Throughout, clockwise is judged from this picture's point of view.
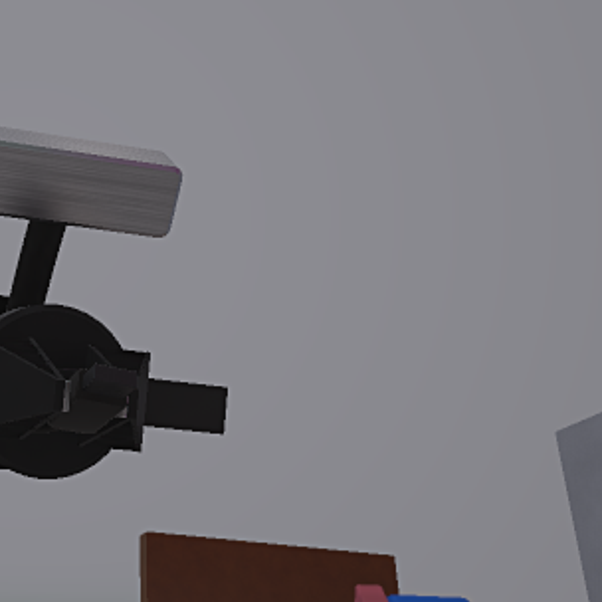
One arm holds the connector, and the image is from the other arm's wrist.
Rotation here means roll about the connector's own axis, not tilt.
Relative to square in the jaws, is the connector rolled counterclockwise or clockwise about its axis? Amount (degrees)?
Clockwise, 5°
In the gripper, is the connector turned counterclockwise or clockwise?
Clockwise
